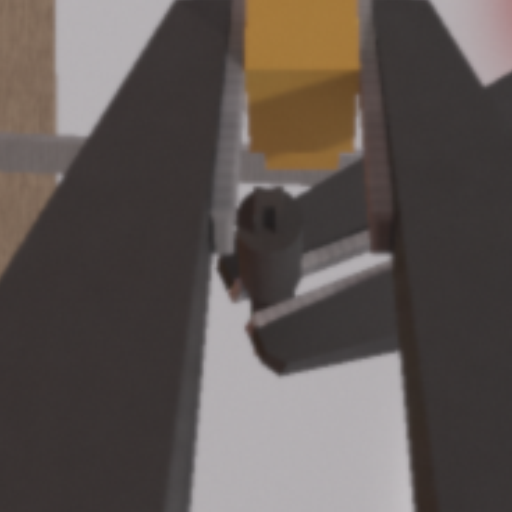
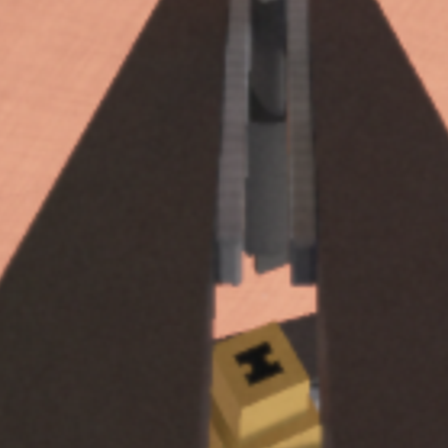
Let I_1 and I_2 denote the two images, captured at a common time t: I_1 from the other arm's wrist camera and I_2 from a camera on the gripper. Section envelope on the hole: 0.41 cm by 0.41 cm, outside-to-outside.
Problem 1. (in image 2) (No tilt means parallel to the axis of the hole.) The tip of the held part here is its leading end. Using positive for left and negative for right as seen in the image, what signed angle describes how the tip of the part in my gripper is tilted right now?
-2°
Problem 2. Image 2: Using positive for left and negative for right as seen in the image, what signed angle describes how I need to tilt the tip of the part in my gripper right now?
2°
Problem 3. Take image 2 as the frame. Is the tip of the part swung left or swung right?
It's swung right.
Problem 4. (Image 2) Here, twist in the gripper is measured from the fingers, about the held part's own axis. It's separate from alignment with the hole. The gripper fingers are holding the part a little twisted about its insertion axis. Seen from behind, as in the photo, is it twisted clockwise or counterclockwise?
Counterclockwise
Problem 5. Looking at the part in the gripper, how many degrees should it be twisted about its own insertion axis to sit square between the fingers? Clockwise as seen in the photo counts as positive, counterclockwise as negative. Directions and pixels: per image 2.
25°
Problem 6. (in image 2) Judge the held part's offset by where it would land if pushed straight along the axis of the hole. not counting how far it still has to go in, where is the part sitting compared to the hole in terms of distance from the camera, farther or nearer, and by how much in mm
farther, 4.5 mm
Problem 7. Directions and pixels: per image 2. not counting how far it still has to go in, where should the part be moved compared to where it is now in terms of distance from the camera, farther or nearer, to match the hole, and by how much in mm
nearer, 4.5 mm
